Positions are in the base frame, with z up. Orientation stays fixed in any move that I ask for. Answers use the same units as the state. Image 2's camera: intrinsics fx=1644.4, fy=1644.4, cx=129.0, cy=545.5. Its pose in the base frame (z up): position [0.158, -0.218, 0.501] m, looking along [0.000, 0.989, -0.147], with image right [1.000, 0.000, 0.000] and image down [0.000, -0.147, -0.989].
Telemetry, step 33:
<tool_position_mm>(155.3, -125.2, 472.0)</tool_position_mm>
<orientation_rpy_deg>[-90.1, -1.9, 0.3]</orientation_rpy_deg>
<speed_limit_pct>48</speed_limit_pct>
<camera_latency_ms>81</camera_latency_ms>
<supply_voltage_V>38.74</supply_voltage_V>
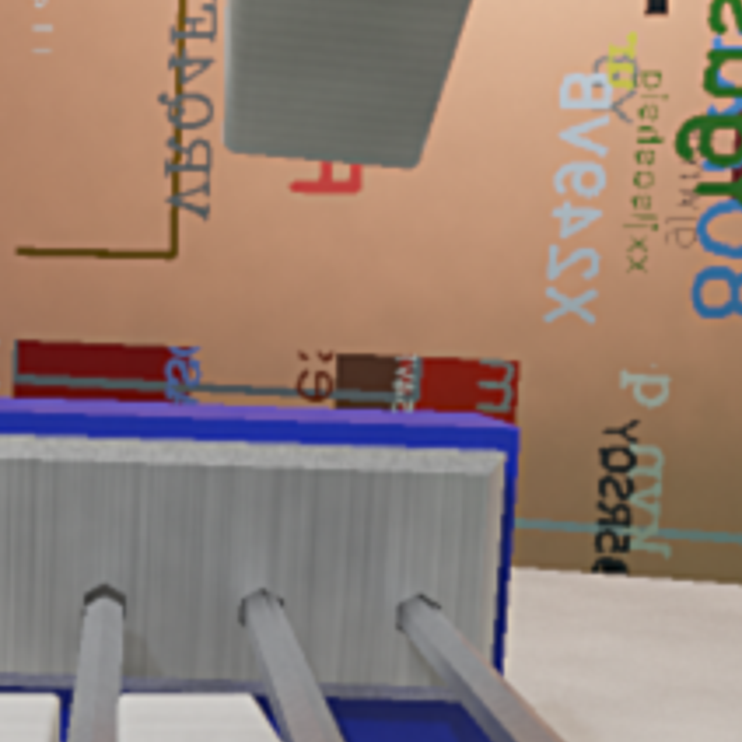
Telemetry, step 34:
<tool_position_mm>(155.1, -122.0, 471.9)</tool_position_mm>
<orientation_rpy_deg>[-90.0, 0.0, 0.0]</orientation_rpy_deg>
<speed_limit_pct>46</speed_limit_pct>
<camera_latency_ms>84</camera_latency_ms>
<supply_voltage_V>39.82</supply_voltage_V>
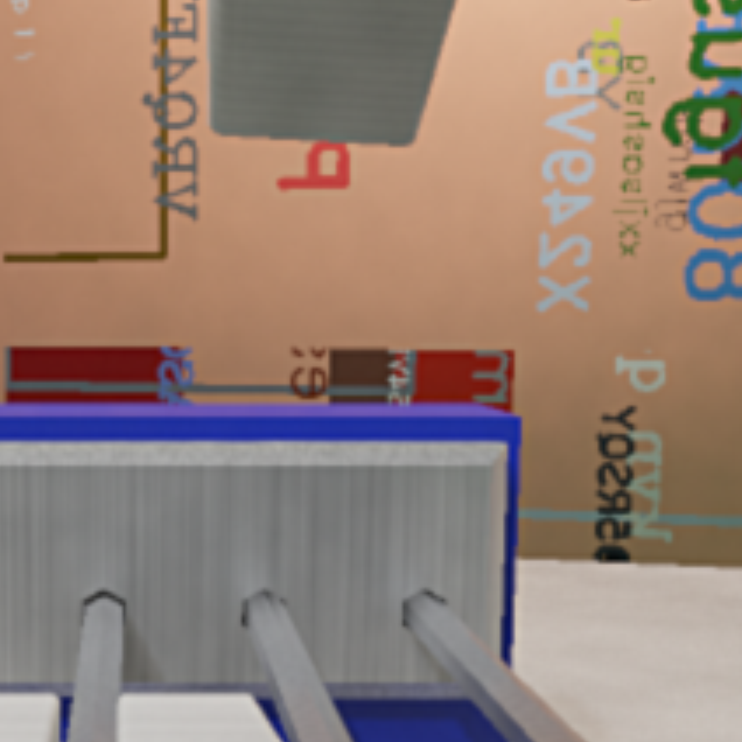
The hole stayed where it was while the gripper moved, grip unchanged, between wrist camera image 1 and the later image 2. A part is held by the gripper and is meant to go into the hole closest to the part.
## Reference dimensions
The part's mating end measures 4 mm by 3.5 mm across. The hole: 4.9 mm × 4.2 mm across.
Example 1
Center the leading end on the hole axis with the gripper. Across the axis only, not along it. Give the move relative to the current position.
(-0.1, 0.0, -0.1)
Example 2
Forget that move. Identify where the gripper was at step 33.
(155.3, -125.2, 472.0)
